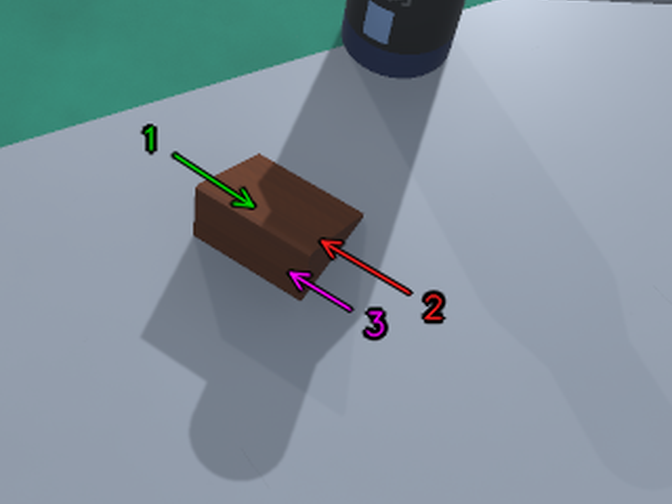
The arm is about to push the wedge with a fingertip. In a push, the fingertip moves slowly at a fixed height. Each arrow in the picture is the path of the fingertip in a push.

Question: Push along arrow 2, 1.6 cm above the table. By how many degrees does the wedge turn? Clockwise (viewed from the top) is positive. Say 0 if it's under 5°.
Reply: 0
